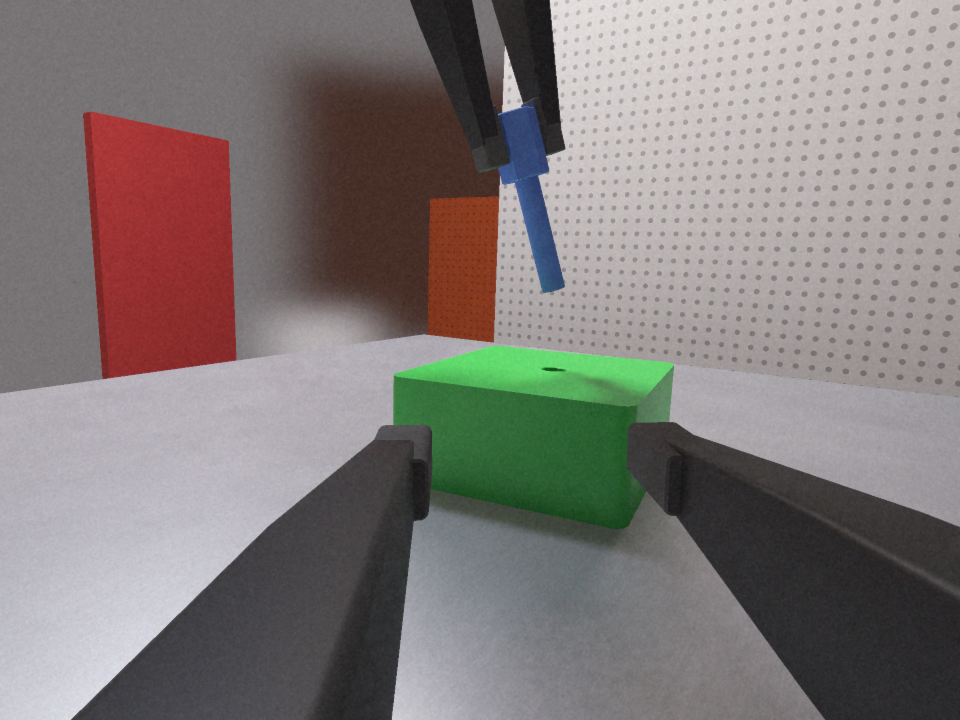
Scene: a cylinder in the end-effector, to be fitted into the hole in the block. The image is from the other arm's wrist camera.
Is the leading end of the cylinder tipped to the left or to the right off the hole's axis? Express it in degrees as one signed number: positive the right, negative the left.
17

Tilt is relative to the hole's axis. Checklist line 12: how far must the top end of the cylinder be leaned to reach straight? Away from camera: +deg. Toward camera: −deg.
7°

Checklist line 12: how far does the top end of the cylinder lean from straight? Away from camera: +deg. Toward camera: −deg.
-7°

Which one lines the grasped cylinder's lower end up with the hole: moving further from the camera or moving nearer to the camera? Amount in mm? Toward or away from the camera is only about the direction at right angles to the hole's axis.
Hard to tell from this view: somewhere between 5.0 mm nearer and 6.0 mm further. I'd look again from closer, or from another side.

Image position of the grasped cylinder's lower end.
(553, 289)

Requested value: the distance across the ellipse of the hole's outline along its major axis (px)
25 px

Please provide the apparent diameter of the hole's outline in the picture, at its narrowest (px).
4 px

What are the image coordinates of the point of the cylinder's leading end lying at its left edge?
(542, 292)

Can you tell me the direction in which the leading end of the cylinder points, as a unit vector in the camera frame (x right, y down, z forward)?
[0.27, 0.94, 0.23]

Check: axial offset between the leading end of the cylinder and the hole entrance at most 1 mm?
No

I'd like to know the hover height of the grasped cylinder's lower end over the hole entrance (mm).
34.7 mm

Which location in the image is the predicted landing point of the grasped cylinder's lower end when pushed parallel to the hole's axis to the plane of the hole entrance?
(549, 369)

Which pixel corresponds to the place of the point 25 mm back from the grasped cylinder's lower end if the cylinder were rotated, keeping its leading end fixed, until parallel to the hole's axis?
(556, 229)
